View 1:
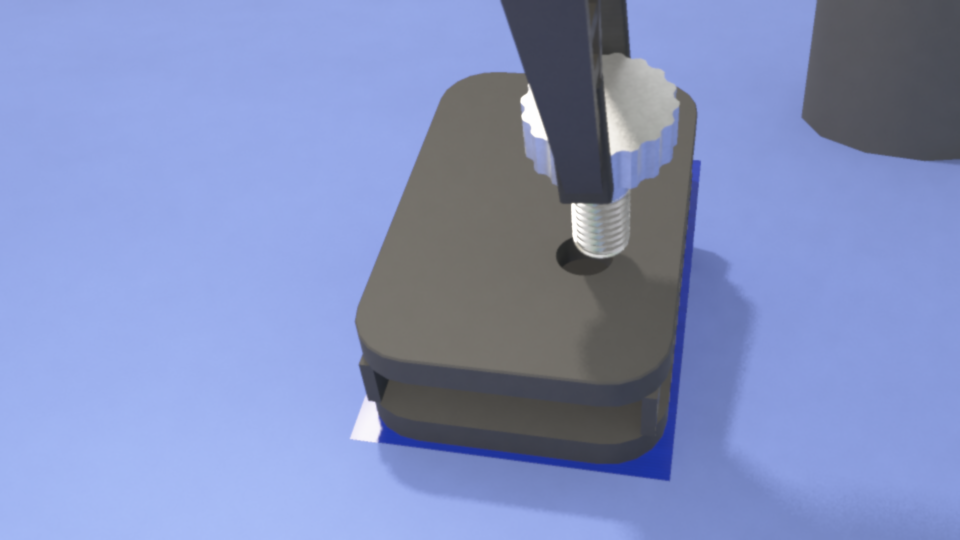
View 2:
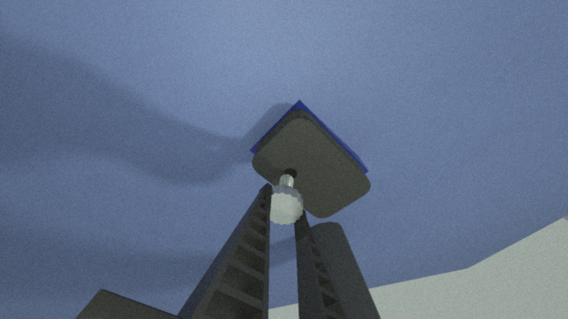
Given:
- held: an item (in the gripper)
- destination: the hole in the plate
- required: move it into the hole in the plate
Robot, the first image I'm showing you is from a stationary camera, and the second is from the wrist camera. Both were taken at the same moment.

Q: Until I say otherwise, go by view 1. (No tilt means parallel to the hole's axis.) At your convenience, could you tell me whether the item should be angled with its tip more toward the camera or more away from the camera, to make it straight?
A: Toward

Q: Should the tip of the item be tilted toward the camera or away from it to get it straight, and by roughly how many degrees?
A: Toward the camera, 5°

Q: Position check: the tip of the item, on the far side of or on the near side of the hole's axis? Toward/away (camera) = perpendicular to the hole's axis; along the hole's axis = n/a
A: near side

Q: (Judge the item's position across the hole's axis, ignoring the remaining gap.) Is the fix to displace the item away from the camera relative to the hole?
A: Yes
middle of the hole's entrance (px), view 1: [584, 255]
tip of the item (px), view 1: [601, 238]
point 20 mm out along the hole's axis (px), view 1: [583, 184]
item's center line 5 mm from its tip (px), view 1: [601, 222]
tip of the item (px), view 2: [286, 179]
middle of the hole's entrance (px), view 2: [290, 173]
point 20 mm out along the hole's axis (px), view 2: [289, 188]
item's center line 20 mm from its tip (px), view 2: [284, 193]
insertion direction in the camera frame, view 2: [0.04, -0.50, 0.86]
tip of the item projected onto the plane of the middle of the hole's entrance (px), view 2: [287, 176]
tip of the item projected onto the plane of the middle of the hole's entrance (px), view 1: [601, 257]

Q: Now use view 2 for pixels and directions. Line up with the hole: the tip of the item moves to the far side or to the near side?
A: near side

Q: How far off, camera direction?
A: 2.4 mm too far from the camera.
